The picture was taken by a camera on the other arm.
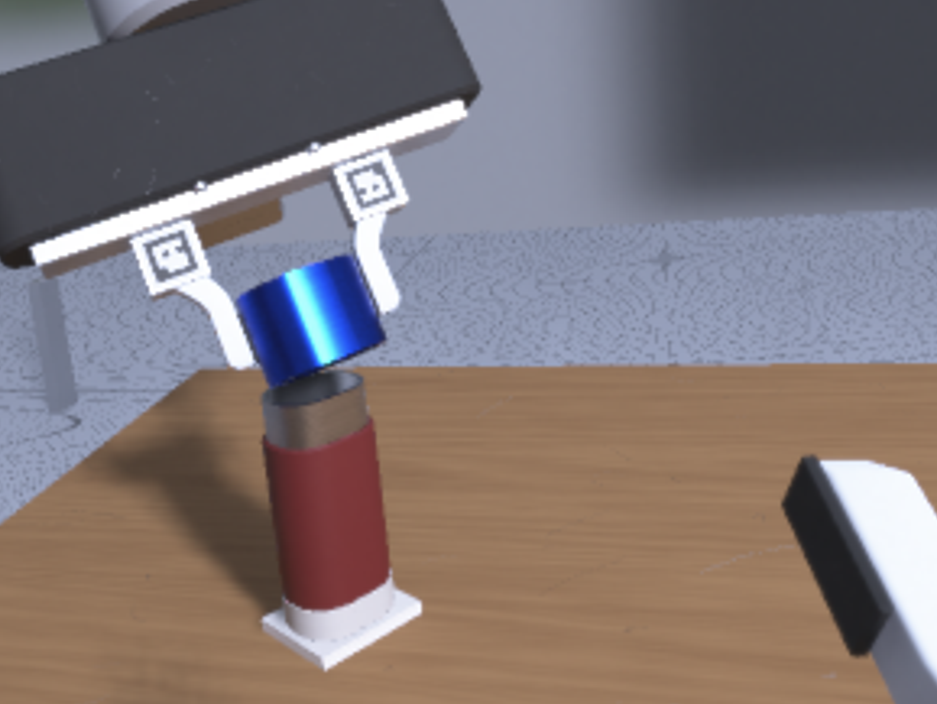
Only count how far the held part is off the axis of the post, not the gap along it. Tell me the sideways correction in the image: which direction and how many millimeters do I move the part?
Left, 5.3 mm
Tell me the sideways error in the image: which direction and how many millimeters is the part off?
Right, 5.3 mm
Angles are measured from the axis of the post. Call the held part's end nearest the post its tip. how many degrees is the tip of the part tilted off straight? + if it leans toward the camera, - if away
+21°
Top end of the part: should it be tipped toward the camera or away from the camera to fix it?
toward
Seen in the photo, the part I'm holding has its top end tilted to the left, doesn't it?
Yes
